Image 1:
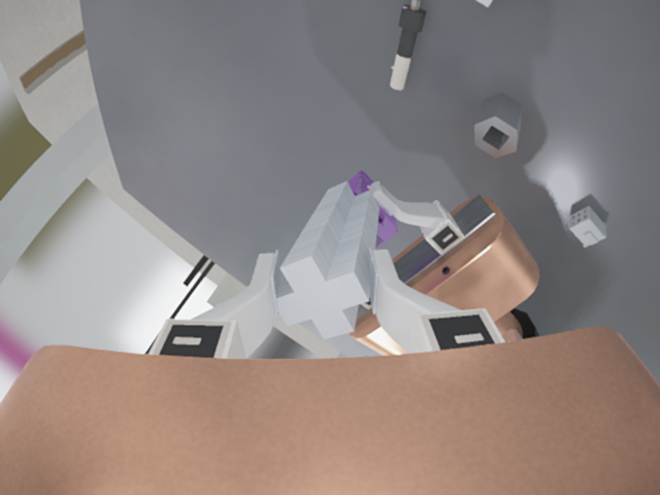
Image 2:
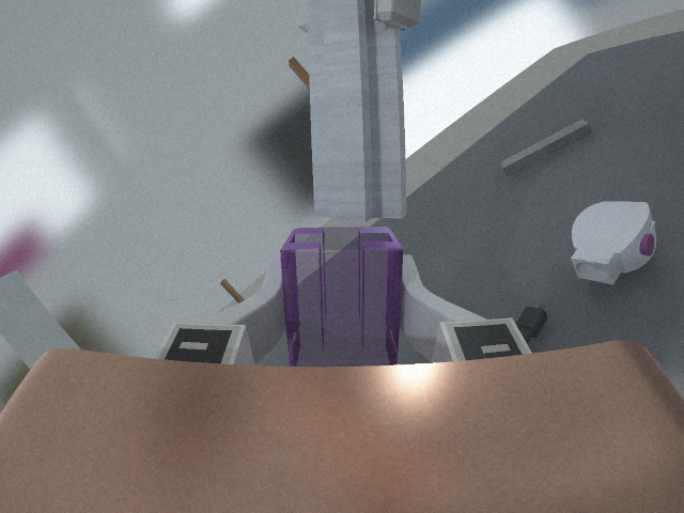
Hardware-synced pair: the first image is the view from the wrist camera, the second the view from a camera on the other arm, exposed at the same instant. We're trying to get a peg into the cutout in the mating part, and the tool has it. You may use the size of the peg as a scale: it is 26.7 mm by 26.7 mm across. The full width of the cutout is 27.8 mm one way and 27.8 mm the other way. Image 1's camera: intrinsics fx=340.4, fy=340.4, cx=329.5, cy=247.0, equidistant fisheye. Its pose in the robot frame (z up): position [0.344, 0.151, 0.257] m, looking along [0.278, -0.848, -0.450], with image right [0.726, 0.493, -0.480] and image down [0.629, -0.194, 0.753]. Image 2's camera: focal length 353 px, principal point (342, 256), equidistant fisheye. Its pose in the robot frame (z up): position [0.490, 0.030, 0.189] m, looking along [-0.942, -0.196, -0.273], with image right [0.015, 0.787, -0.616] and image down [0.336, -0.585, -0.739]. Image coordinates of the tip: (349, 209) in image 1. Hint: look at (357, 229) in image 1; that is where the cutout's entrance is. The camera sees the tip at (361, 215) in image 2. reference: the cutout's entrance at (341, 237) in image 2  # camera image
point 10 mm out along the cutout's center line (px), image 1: (355, 237)
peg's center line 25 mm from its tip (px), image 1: (343, 229)
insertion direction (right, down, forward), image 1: [0.13, -0.44, 0.89]
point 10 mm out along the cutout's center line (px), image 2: (341, 201)
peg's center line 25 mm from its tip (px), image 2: (358, 134)
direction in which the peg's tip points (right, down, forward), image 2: [0.04, 0.97, 0.24]
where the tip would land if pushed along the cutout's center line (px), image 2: (361, 229)
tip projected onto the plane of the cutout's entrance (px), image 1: (350, 206)
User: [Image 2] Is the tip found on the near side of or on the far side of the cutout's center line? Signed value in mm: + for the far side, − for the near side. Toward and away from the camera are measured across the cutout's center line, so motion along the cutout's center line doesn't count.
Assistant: 11
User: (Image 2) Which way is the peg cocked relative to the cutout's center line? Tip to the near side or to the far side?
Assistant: near side
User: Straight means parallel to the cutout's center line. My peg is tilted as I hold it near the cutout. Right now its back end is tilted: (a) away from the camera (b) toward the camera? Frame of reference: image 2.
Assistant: a
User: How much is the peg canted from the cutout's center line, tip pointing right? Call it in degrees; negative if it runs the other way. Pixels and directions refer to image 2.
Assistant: 1.3
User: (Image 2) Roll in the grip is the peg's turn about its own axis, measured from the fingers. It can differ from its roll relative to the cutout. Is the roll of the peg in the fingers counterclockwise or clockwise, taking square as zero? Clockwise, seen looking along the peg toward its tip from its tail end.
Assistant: counterclockwise
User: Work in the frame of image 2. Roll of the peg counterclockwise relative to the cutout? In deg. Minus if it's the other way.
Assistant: -18.9
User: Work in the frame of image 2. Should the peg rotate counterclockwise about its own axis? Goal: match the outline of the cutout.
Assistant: yes
